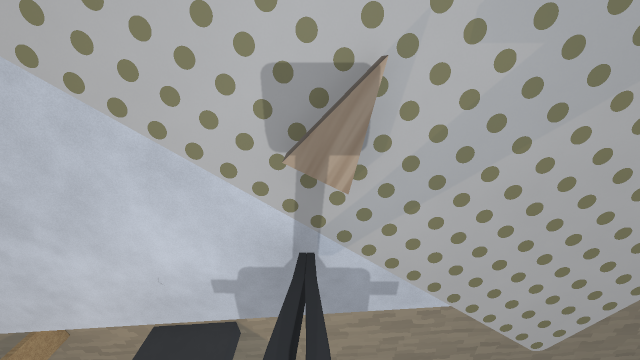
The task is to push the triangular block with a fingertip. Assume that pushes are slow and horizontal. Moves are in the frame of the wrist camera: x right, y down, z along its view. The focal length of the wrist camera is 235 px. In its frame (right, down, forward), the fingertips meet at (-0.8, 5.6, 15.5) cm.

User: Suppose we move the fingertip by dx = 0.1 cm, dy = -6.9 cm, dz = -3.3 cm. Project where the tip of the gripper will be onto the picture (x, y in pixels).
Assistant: (306, 154)

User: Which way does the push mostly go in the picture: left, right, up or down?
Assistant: up

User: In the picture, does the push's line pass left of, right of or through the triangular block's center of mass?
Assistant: Left of it

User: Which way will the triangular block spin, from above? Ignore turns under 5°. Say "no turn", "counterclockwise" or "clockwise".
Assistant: clockwise
